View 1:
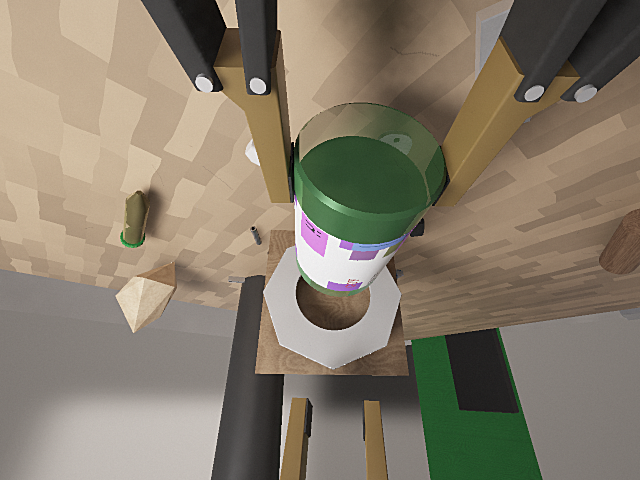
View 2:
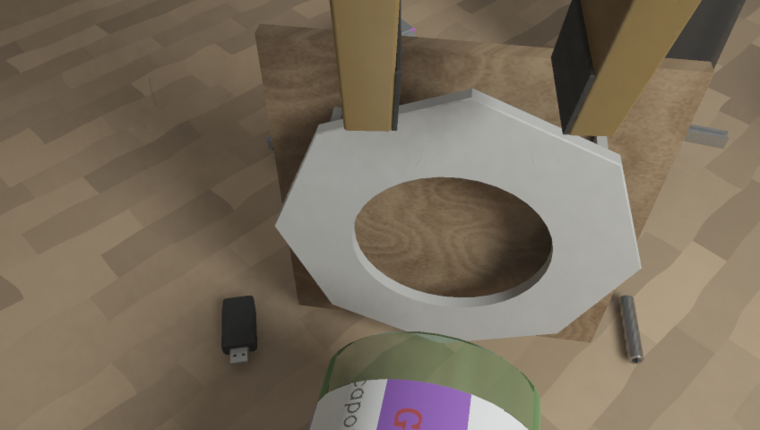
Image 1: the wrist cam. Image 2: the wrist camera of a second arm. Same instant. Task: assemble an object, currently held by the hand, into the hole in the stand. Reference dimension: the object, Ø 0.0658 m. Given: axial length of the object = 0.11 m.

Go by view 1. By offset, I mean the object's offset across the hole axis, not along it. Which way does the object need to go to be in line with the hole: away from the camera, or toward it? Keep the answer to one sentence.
It needs to go toward the camera.
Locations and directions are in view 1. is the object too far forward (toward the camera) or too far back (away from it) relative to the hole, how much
too far back, 14 mm
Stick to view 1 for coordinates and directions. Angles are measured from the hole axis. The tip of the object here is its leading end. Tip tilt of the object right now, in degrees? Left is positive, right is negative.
+3°
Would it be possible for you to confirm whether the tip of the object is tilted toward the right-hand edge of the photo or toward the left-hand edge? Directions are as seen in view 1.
It is tilted toward the left-hand edge.
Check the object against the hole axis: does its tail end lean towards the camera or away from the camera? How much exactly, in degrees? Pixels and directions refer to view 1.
Towards, 1 degree
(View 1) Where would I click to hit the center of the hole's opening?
(333, 291)
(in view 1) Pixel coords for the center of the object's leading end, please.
(338, 255)
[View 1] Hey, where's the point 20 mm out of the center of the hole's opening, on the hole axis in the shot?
(334, 283)
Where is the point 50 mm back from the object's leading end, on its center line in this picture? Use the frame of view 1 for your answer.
(348, 223)
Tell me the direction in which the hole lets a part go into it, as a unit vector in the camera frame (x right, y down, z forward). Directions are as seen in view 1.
[-0.02, 0.48, 0.88]
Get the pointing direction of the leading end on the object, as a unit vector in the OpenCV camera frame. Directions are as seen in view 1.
[-0.07, 0.45, 0.89]
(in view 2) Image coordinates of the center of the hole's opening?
(449, 249)
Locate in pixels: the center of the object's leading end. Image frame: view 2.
(431, 390)
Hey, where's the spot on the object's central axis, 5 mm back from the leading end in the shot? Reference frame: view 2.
(429, 405)
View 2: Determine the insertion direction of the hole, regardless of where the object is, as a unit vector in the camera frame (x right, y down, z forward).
[0.15, -0.73, 0.67]
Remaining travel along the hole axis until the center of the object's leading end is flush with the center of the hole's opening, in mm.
46 mm
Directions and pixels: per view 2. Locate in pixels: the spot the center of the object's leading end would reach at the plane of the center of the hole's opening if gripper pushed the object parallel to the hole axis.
(444, 273)
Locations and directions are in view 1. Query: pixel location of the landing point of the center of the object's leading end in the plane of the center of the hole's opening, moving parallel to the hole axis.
(334, 277)
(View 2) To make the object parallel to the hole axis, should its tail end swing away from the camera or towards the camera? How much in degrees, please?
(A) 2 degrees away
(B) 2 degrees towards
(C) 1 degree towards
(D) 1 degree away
A
